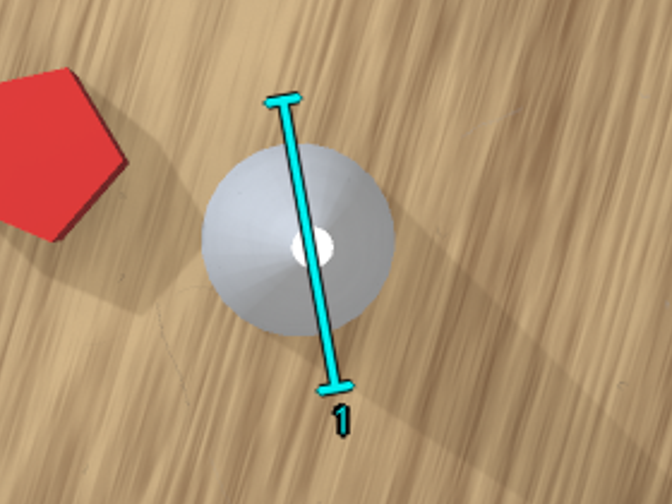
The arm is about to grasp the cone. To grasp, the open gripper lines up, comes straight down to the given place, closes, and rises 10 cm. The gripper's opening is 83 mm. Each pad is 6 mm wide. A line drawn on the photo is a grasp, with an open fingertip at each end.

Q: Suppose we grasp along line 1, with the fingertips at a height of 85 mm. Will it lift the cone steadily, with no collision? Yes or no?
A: Yes
